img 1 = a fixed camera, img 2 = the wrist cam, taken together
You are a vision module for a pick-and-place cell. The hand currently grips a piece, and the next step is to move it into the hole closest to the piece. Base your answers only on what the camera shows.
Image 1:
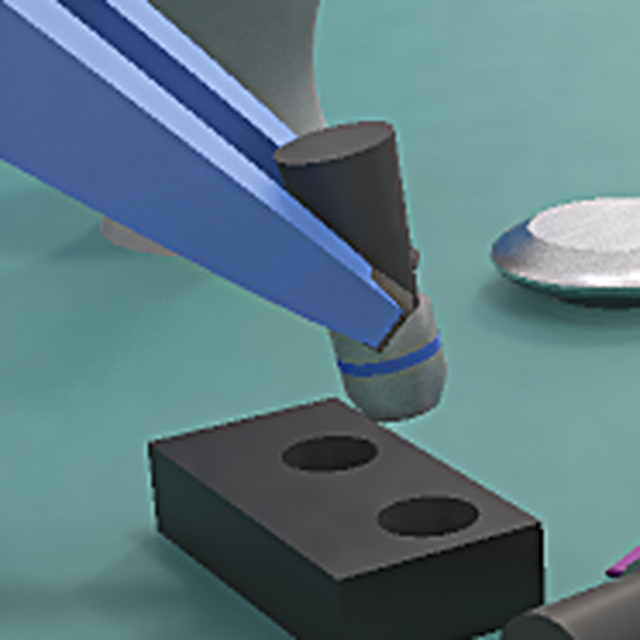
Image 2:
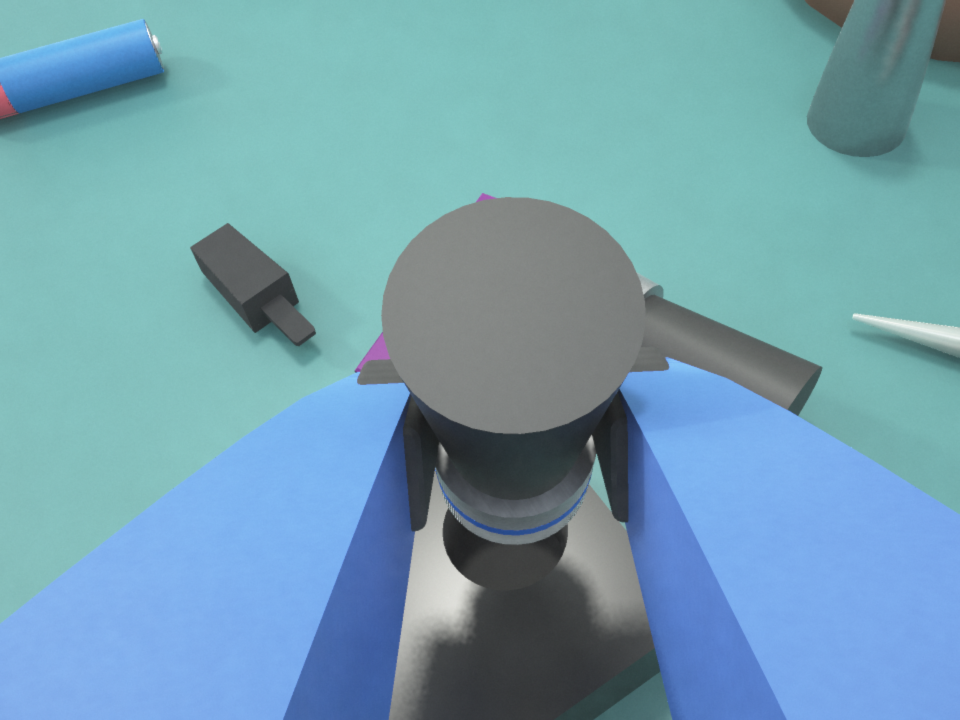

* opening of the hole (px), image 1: (427, 516)
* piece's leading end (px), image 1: (403, 406)
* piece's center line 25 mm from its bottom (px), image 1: (372, 287)
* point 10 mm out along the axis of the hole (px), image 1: (424, 470)
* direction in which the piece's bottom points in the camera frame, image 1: [0.19, 0.87, 0.44]
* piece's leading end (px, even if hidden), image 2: (513, 480)
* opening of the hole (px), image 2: (505, 529)
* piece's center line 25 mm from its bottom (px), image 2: (513, 420)
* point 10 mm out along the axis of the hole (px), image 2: (502, 503)
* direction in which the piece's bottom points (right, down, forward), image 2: [0.03, 0.40, 0.91]
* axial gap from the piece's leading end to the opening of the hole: 2.4 cm
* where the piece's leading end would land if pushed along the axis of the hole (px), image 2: (518, 547)
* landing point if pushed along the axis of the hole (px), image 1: (411, 521)

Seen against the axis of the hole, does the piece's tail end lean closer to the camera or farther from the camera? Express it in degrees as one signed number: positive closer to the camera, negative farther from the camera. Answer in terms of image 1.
0.5

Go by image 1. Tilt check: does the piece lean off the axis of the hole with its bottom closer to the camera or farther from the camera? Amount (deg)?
0.5° farther

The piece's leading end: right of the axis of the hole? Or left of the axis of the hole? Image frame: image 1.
left

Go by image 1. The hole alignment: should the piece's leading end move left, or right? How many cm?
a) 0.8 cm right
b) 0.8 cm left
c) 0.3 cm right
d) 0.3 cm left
c

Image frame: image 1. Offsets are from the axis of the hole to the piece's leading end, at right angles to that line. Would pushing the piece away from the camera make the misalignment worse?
No

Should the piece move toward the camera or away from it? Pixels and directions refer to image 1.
away

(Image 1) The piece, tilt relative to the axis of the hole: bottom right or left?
right

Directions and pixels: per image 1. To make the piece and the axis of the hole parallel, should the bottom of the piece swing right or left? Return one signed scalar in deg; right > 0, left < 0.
-10.1

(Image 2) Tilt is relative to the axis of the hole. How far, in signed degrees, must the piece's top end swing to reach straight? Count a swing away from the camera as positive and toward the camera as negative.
+10.1°
